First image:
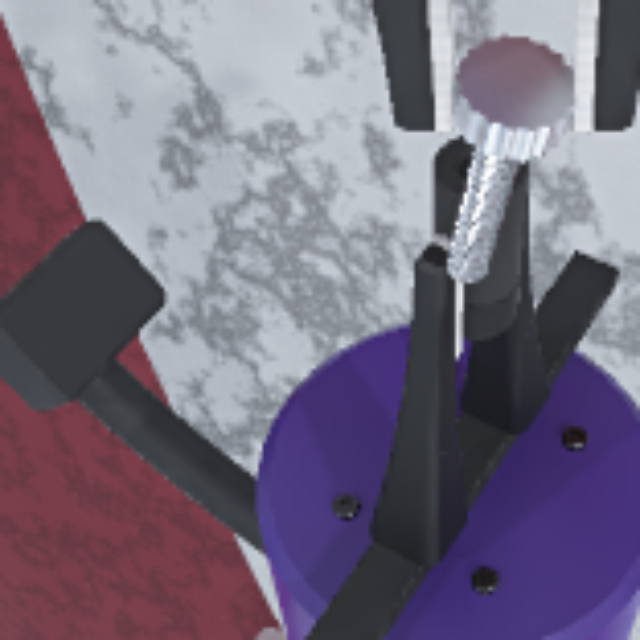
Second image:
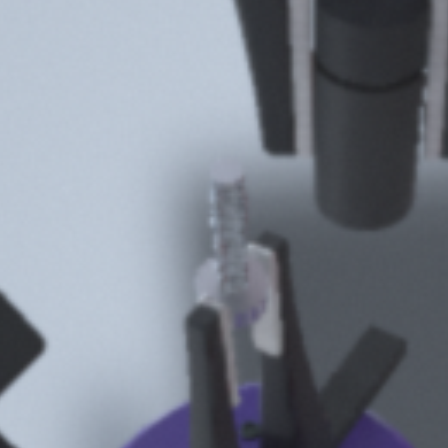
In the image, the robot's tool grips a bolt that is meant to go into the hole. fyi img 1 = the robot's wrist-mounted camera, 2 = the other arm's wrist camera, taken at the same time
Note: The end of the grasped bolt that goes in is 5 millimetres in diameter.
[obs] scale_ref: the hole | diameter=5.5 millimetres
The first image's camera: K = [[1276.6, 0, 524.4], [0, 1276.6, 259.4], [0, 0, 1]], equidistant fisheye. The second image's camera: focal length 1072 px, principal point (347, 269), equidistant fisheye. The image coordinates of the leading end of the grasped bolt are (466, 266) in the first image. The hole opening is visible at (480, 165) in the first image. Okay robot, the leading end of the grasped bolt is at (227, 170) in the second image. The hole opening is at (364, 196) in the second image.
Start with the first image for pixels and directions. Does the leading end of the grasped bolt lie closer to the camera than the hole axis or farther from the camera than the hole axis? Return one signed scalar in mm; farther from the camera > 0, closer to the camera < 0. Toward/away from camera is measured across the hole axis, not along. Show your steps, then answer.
The first image: leading end at (466, 266), hole at (480, 165)
The second image: leading end at (227, 170), hole at (364, 196)
Let g be the gap along the axis, d the offset away from the first image's camera, and s the offset to the right in the first image
s ≈ -1.3 mm
In the first image it looks -12.0 mm out along the axis: 0.68 g + 0.73 d = -12.0
In the second image it looks -18.7 mm across the axis (right is positive): 0.88 d + 0.47 s = -18.7
Solving: g = 4.4 mm, d = -20.6 mm
Final answer: -20.6
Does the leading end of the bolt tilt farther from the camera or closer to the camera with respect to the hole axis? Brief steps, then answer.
Leading end at (466, 266)
30 mm back along its center line: (509, 113)
If it were straight, that would be at (471, 82)
The difference has a component of 26.5 px closer to the camera
At about 6.92 px/mm, that's 26.5 / 6.92 = 3.8 mm
Its tail end leans asin(3.8 / 30) = 7° that way, so its leading end points farther from the camera
Final answer: Farther
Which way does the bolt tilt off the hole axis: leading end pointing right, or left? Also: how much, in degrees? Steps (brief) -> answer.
Leading end at (466, 266)
30 mm back along its center line: (509, 113)
If it were straight, that would be at (471, 82)
The difference has a component of 38.5 px right
At about 9.97 px/mm, that's 38.5 / 9.97 = 3.9 mm
Its tail end leans asin(3.9 / 30) = 7° that way, so its leading end points left
Final answer: Left, 7 degrees
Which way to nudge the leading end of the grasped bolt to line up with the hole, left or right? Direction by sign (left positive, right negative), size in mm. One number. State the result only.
-1.3
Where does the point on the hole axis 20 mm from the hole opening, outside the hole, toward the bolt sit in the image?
(484, 53)
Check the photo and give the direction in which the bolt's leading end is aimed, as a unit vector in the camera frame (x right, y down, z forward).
[-0.18, 0.51, 0.84]
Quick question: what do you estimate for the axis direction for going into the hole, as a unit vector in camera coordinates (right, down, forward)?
[-0.05, 0.62, 0.78]
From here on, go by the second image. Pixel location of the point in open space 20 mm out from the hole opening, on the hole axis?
(359, 297)
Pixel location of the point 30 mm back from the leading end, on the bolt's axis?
(232, 281)
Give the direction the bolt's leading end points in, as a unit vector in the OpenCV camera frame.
[0.07, -0.51, -0.86]
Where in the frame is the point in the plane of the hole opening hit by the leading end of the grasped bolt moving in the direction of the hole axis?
(225, 145)
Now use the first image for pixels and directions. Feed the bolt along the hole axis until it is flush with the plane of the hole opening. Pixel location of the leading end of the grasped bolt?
(466, 289)
